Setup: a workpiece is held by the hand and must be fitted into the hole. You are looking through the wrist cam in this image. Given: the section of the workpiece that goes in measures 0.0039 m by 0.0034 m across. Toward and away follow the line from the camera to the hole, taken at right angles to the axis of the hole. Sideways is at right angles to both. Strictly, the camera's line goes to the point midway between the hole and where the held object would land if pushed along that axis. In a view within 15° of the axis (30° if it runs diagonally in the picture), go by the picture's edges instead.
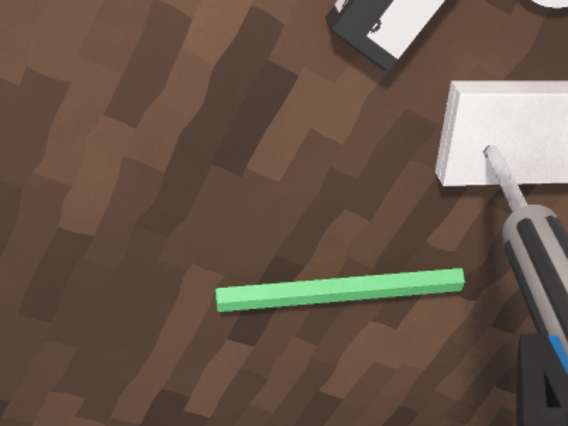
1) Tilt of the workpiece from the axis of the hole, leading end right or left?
right

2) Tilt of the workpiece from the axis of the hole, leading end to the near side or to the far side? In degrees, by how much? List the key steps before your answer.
If it were straight, the workpiece would be seen about 35° from end-on
It's seen about 22° from end-on
Its tail end leans 35 - 22 = 13° to the near side, so its leading end points to the far side
Answer: 13 deg to the far side

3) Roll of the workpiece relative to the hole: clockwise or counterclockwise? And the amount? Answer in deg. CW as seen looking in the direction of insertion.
Unclear from this view: probably between 4 deg clockwise and 25 deg counterclockwise. A closer look or another angle would help.

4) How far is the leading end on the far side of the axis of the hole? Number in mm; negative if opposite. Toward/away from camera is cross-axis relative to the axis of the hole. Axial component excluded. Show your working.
Leading end at (492, 150), hole at (490, 151)
Gap along the axis ≈ 0.5 mm
Pushed straight in, it lands at (491, 150)
Its miss has a component of 0.4 px to the near side
Scale that way ≈ 2.88 px/mm
Offset = 0.4 / 2.88 = 0.1 mm
Answer: -0.1

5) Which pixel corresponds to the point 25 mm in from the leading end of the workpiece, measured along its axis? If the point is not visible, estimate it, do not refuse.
(508, 183)

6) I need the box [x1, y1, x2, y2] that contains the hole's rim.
[482, 144, 497, 157]

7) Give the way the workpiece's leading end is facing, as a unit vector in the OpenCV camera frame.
[0.00, -0.51, 0.86]

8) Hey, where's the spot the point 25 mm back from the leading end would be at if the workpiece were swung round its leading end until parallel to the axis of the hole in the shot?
(523, 196)
